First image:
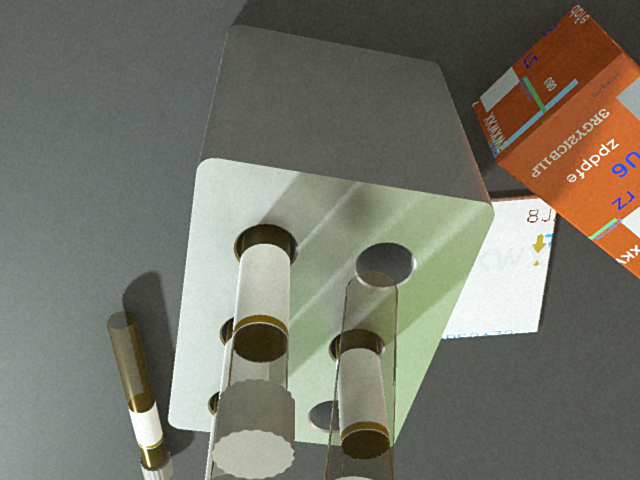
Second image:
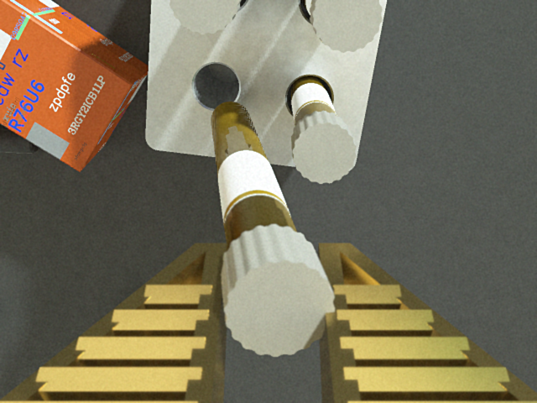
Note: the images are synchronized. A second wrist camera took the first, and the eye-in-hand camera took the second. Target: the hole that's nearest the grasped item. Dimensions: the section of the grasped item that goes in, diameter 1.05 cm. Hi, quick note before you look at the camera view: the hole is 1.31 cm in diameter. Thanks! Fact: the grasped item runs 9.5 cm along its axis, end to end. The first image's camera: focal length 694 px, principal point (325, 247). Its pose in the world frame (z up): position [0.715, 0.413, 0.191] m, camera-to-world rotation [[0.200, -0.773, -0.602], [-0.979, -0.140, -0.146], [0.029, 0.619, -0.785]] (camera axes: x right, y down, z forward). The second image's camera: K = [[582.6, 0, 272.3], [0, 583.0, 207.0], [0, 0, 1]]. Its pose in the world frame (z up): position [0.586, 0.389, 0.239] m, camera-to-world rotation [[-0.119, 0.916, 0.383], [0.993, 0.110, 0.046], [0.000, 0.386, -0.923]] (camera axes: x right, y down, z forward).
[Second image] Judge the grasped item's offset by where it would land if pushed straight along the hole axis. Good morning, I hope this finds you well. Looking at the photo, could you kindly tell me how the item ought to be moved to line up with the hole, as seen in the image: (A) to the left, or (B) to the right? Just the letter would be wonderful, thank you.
A
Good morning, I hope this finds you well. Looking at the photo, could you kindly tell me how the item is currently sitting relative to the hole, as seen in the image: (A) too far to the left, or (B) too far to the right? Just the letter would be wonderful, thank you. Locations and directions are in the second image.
B
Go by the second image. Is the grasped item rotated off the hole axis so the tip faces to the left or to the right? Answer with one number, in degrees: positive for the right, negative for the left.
-7
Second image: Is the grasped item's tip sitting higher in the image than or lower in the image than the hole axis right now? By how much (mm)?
lower, 6.0 mm
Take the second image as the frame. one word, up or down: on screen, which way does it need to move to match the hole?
up
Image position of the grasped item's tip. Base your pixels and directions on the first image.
(372, 289)
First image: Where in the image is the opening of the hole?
(385, 267)
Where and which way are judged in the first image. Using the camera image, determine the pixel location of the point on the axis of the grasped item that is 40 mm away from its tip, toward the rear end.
(360, 457)
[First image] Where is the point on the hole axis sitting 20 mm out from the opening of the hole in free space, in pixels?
(394, 330)
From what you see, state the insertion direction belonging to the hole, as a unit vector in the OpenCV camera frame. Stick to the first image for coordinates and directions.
[-0.03, -0.62, 0.79]
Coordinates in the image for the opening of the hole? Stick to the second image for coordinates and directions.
(216, 86)
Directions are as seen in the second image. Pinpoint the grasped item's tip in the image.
(230, 120)
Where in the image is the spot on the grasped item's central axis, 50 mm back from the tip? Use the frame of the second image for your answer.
(246, 182)
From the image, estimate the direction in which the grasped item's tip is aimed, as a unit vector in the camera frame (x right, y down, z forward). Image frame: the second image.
[-0.13, -0.37, 0.92]
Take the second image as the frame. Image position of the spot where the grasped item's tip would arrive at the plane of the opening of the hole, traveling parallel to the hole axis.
(233, 107)
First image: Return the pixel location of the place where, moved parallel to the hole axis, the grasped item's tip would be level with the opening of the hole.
(366, 245)
